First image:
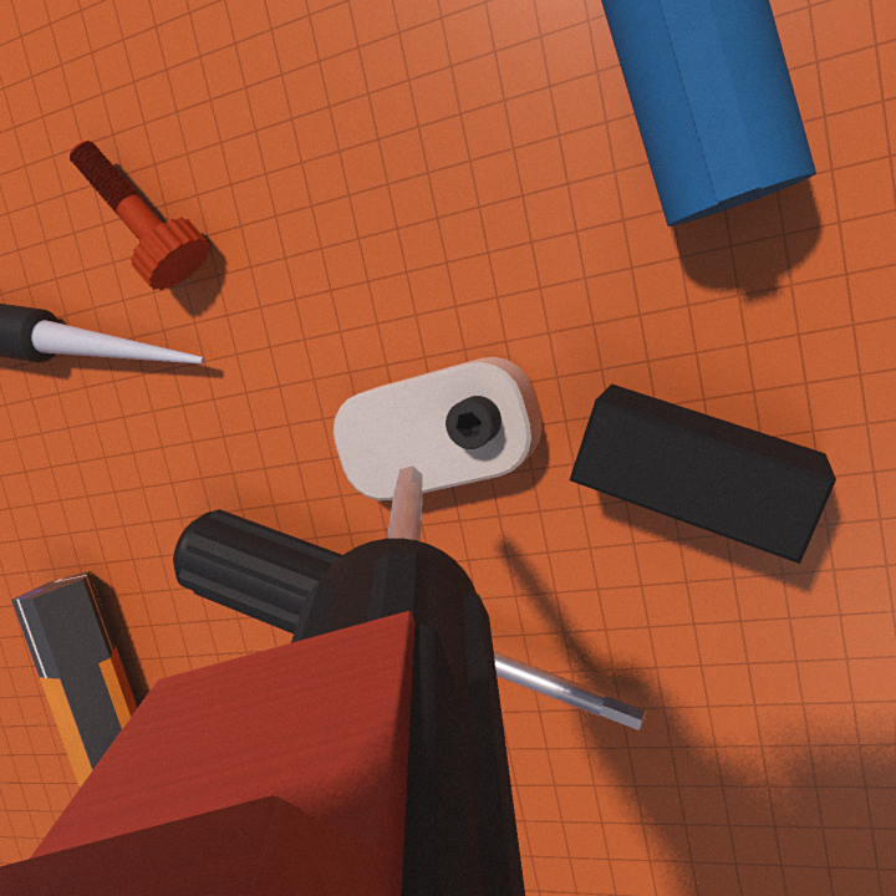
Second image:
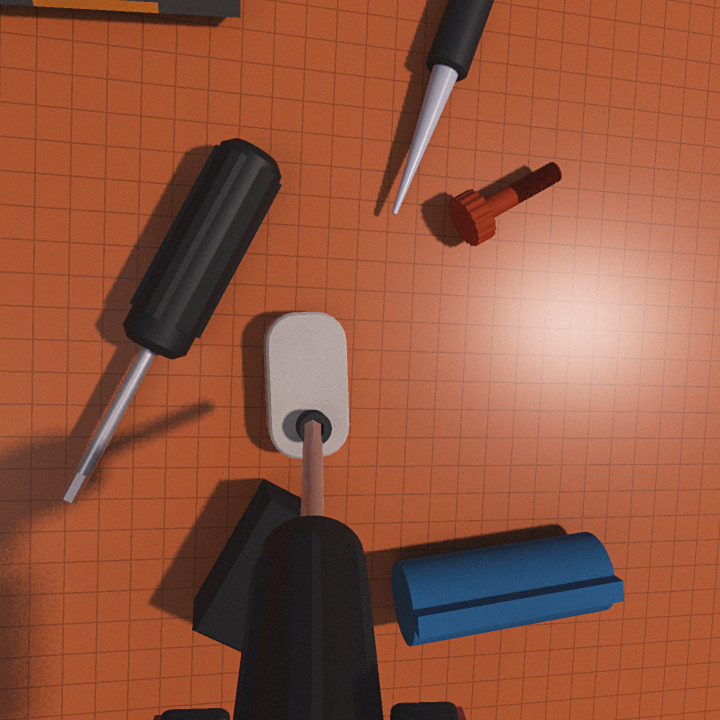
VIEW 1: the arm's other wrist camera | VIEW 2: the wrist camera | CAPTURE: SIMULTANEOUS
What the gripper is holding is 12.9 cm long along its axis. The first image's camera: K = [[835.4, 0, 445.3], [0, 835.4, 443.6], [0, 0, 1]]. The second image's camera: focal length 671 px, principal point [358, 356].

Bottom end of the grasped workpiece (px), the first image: [409, 477]
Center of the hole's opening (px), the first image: [468, 425]
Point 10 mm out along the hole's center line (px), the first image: [454, 434]
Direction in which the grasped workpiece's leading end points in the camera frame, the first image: [-0.01, -0.28, 0.96]
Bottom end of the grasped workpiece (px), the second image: [312, 427]
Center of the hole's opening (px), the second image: [315, 429]
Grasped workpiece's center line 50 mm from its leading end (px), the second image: [312, 533]
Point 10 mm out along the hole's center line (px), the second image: [320, 435]
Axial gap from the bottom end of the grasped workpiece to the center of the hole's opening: 26.3 mm
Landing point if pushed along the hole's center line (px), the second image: [301, 413]
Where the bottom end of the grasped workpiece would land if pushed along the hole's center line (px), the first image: [451, 450]
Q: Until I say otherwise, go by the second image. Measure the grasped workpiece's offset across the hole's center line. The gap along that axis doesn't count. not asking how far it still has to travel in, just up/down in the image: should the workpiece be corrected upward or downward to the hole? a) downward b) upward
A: a
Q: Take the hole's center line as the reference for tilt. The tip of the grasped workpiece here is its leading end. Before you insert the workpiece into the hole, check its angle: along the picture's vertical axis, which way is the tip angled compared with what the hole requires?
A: Up
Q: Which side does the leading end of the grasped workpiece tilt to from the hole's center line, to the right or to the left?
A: Right
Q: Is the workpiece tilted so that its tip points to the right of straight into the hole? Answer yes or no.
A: yes
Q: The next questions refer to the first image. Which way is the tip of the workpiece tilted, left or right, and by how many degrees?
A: Left, 19.8 degrees
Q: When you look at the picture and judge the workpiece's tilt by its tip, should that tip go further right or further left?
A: The tip should go further right.
